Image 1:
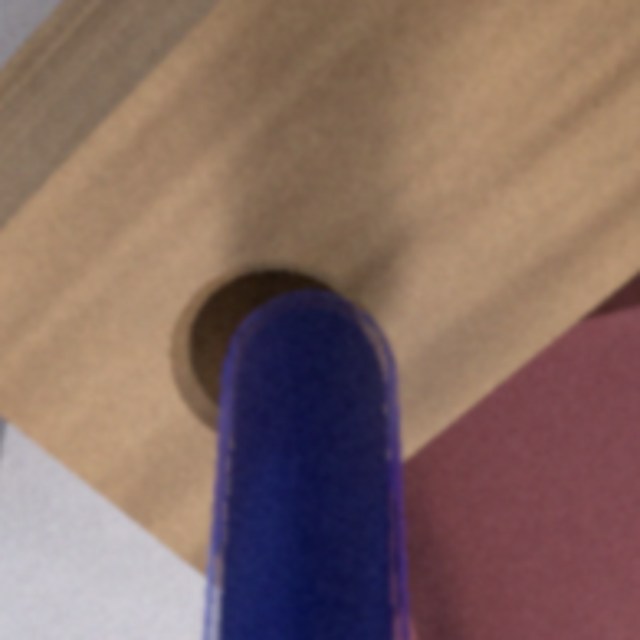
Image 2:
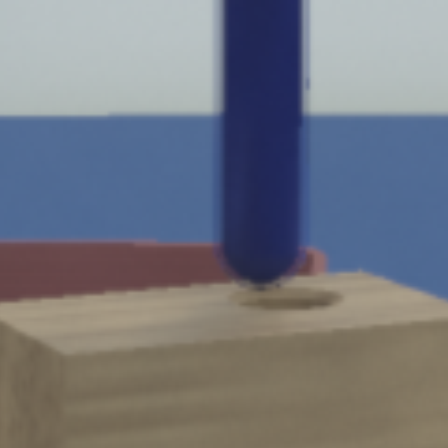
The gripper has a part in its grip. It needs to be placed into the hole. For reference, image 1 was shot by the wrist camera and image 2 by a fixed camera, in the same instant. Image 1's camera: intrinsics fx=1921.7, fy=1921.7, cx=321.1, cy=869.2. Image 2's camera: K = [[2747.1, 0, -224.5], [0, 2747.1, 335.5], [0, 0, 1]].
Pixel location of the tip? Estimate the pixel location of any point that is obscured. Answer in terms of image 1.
(311,337)

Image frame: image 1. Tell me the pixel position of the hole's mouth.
(276,360)

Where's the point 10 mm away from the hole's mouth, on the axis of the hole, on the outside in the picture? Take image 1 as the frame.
(273,428)

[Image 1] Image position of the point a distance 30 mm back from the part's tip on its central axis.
(307,567)

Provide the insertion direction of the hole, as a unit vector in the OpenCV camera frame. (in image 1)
[0.00, -0.71, 0.70]

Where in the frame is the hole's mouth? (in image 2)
(285,298)

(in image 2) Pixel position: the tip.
(260,288)

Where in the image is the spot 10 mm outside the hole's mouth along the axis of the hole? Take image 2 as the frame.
(285,231)

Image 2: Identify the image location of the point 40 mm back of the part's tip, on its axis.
(262,16)

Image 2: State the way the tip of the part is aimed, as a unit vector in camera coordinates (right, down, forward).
[0.03, 0.98, 0.21]

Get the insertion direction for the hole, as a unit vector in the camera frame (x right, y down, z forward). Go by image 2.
[0.03, 0.98, 0.21]

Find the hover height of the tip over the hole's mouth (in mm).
1.8 mm

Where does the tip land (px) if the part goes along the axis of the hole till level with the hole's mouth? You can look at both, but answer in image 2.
(260,300)

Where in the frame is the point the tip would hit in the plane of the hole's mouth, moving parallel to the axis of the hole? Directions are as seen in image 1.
(311,325)
